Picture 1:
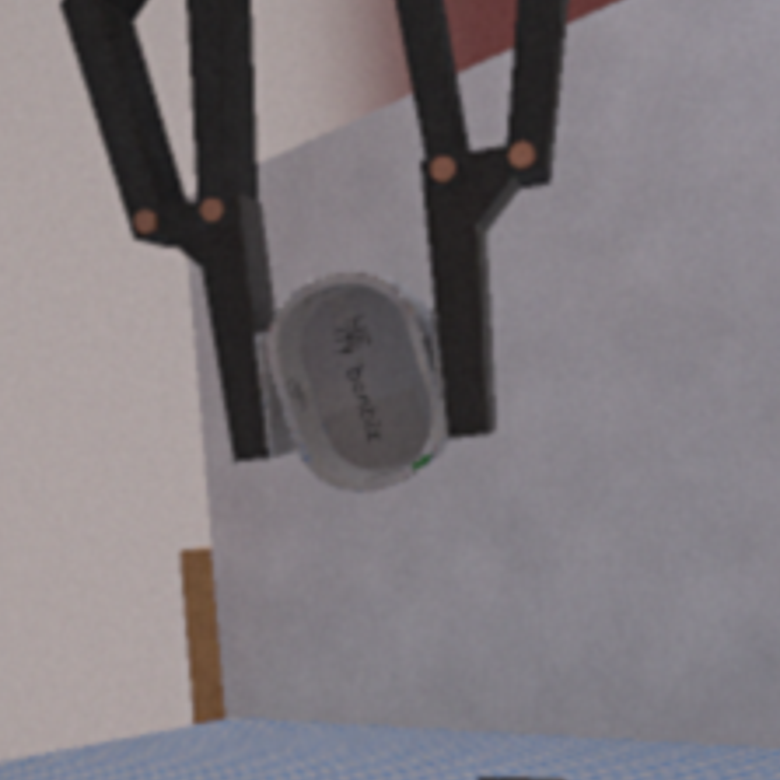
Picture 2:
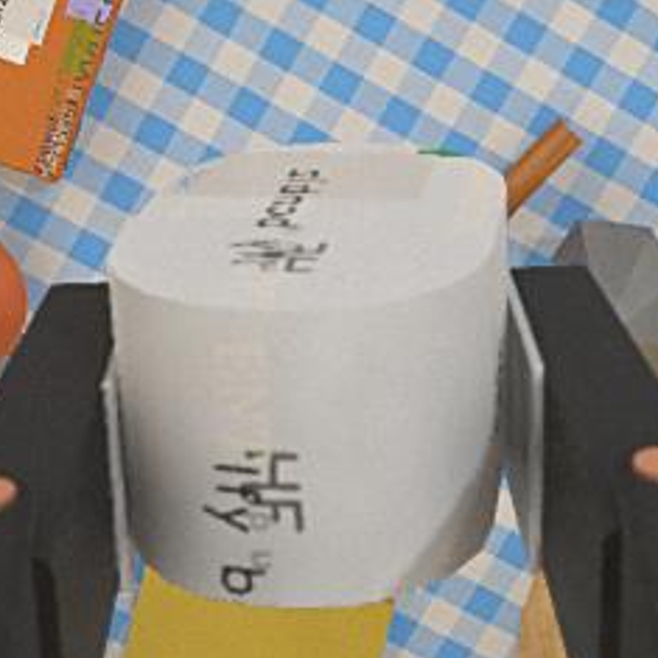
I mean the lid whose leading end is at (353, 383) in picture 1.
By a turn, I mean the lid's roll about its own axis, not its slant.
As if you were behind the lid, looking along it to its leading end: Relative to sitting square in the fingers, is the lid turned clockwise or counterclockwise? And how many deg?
Clockwise, 11°
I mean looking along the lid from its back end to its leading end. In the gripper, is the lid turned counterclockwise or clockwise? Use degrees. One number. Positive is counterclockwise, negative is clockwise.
-11
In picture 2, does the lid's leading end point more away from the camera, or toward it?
Away
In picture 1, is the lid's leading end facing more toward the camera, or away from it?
Toward
